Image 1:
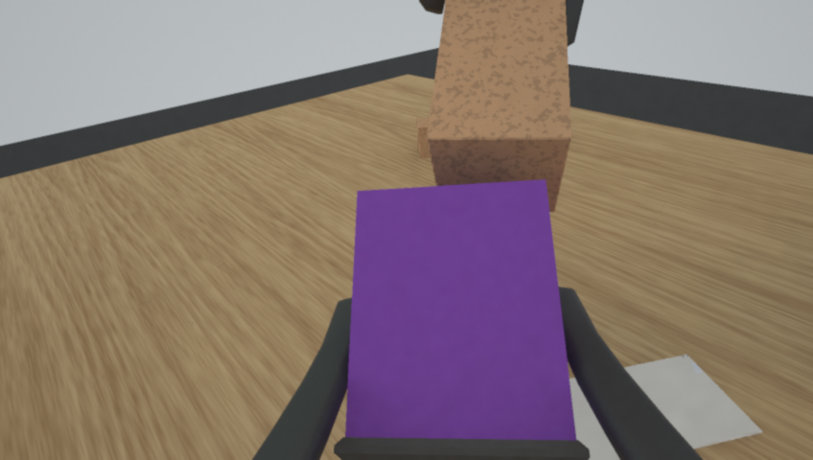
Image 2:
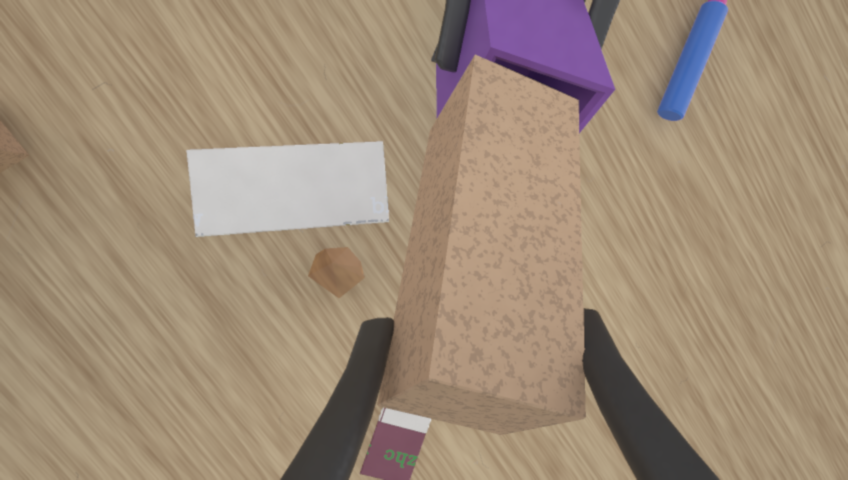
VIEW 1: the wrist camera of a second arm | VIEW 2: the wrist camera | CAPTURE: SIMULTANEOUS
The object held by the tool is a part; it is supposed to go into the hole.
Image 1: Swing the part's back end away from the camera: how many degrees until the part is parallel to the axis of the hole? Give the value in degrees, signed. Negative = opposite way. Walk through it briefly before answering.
Tip at (496, 179)
50 mm back along its center line: (503, 36)
If it were straight, that would be at (484, 20)
The difference has a component of 16.6 px farther from the camera
At about 2.67 px/mm, that's 16.6 / 2.67 = 6.2 mm
Its back end leans asin(6.2 / 50) = 7° that way, so its tip points closer to the camera
=> -7
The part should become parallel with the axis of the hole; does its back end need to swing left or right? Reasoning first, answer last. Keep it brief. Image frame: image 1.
Tip at (496, 179)
50 mm back along its center line: (503, 36)
If it were straight, that would be at (484, 20)
The difference has a component of 18.8 px right
At about 3.58 px/mm, that's 18.8 / 3.58 = 5.3 mm
Its back end leans asin(5.3 / 50) = 6° that way, so its tip points left
=> left
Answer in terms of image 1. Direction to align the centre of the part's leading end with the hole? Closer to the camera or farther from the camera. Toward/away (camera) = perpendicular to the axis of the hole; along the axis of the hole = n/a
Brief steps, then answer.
Image 1: tip at (496, 179), hole at (453, 221)
Image 2: tip at (499, 115), hole at (520, 121)
Let g be the gap along the axis, d the offset away from image 1's camera, and s the offset to the right in image 1
s ≈ 11.0 mm
In image 1 it looks 9.7 mm out along the axis: 0.92 g - 0.38 d + 0.02 s = 9.7
In image 2 it looks -2.9 mm out along the axis: 0.67 g + 0.59 d - 0.45 s = -2.9
Solving: g = 8.0 mm, d = -5.6 mm
=> farther
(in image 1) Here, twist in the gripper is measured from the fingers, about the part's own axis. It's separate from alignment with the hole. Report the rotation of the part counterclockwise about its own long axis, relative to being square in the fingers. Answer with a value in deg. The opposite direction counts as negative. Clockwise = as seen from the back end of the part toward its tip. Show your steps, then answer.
Across its tip, its midline runs from (434, 178) to (562, 180)
Square in the fingers, that would run from (438, 161) to (551, 196)
So it's rolled about 28° clockwise
=> -28
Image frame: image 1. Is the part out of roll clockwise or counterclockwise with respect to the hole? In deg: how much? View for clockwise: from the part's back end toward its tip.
2° clockwise
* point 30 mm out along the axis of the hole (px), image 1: (449, 119)
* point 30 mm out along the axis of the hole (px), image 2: (532, 196)
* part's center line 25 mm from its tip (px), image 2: (492, 186)
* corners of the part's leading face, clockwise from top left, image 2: (475, 53), (578, 99), (518, 164), (430, 129)
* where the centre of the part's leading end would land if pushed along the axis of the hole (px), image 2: (496, 97)
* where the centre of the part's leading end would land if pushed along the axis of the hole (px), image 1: (498, 209)
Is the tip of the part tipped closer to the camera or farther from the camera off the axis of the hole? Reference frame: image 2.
closer
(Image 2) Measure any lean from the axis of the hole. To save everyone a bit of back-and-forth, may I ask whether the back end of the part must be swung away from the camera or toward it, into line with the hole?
Toward
